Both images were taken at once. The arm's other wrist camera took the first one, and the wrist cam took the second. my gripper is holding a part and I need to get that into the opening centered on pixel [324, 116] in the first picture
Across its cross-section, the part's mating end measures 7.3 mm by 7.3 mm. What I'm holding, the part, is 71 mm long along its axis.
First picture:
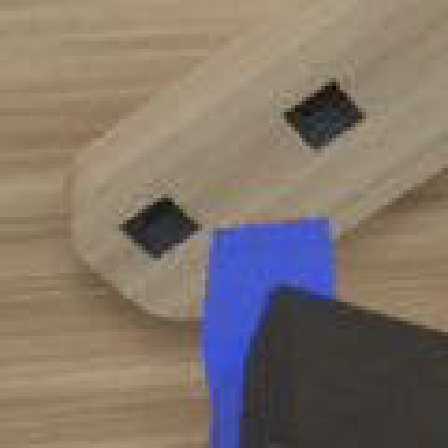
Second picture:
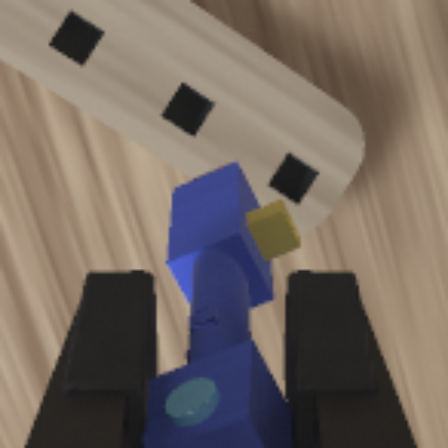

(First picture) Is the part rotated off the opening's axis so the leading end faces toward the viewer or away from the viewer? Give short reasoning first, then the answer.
Leading end at (277, 247)
10 mm back along its center line: (276, 289)
If it were straight, that would be at (296, 313)
The difference has a component of 24.4 px toward the viewer
At about 7.03 px/mm, that's 24.4 / 7.03 = 3.5 mm
Its back end leans asin(3.5 / 10) = 20° that way, so its leading end points away from the viewer
=> Away

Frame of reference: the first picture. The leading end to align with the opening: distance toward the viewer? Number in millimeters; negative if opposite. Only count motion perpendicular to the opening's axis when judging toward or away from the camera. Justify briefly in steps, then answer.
Leading end at (277, 247), opening at (324, 116)
Gap along the axis ≈ 25.0 mm
Pushed straight in, it lands at (235, 101)
Its miss has a component of 42.3 px toward the viewer
Scale that way ≈ 6.84 px/mm
Offset = 42.3 / 6.84 = 6.2 mm
=> -6.2

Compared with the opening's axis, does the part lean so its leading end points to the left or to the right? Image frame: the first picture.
Right

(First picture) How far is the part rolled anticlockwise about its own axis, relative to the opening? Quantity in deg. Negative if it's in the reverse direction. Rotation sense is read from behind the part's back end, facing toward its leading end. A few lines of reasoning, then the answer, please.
Across its leading end, its midline runs from (242, 250) to (311, 243)
Matched to the opening, that would run from (249, 265) to (305, 228)
So it's rolled about 29° clockwise
=> -29

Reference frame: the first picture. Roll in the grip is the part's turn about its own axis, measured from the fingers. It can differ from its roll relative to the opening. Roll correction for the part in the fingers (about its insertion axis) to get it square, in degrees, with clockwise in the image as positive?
25°

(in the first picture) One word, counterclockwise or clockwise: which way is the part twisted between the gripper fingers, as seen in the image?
counterclockwise
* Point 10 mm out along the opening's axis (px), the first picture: (343, 171)
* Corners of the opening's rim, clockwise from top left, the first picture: (280, 115), (333, 78), (367, 117), (315, 152)
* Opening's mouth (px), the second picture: (188, 109)
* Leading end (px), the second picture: (220, 188)
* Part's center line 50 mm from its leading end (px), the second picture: (220, 363)
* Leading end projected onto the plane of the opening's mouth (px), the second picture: (190, 169)

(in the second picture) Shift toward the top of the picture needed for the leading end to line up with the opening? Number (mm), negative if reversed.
11.1
